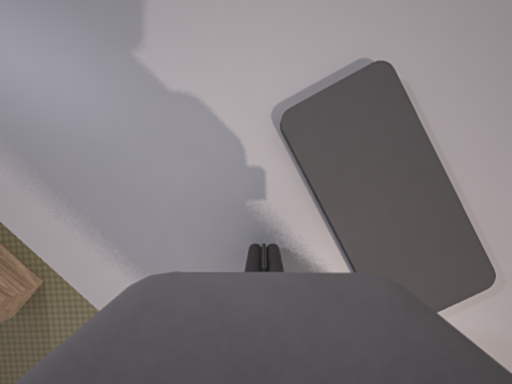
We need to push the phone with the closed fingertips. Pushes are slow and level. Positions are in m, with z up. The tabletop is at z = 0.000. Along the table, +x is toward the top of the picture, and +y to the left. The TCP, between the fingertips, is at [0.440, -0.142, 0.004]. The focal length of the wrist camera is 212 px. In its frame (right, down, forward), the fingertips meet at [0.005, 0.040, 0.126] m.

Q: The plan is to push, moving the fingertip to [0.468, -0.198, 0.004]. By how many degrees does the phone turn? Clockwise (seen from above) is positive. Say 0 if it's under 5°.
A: 0
